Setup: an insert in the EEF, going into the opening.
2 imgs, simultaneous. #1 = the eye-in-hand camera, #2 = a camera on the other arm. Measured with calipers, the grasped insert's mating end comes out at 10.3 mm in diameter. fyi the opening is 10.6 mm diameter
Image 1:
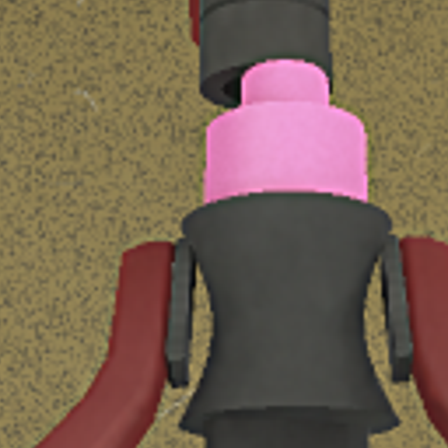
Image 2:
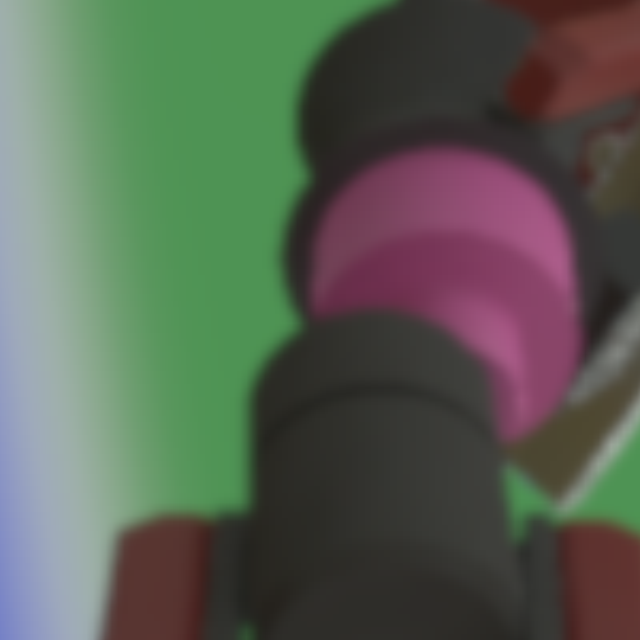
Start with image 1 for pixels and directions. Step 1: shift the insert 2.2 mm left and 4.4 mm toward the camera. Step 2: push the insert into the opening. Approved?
No. That move goes the wrong way. Tilt the insert's back end 4° away from the camera, pivoting on its tip. Move the insert 2.2 mm left and 4.4 mm away from the camera. Then push it straight in.
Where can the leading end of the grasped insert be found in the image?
(284,79)
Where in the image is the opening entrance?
(266,89)
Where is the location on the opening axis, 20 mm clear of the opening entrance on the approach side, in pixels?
(268,247)
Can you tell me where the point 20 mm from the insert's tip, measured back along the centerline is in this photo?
(286,238)
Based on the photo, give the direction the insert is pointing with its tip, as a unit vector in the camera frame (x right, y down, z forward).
[-0.01, -0.96, 0.28]
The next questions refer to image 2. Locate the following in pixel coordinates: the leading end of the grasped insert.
(445,405)
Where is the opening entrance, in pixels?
(370,410)
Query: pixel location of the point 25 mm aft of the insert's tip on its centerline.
(441,221)
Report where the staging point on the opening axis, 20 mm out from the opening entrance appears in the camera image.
(358,249)
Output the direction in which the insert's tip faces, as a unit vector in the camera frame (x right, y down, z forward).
[-0.04, 0.63, -0.77]
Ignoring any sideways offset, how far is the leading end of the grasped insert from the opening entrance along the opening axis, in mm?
0.5 mm
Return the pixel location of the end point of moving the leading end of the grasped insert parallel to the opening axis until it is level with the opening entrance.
(446,410)
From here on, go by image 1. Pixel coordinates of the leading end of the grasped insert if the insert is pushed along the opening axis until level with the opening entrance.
(284,75)
